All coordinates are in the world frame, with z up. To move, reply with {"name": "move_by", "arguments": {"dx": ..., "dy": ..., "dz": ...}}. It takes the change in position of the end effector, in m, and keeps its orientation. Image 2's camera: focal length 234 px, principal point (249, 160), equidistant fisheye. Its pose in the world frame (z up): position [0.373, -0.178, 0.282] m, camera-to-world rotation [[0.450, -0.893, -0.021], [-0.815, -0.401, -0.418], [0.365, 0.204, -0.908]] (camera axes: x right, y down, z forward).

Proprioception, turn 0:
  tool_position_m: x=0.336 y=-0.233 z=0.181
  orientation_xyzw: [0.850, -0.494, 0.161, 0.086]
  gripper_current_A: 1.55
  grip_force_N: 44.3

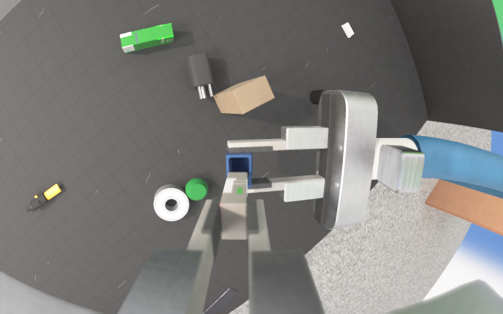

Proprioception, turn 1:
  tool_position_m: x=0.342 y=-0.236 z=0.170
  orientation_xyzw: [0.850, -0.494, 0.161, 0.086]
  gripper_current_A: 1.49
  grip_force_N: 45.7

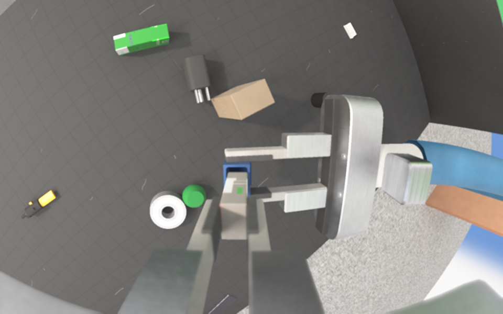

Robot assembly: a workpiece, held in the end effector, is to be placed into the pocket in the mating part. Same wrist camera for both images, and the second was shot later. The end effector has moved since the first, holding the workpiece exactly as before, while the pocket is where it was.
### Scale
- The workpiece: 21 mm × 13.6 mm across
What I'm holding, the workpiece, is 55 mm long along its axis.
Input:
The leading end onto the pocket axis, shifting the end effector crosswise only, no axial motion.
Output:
{"name": "move_by", "arguments": {"dx": 0.000, "dy": 0.001, "dz": 0.000}}
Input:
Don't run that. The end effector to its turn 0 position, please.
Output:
{"name": "move_by", "arguments": {"dx": -0.006, "dy": 0.003, "dz": 0.011}}
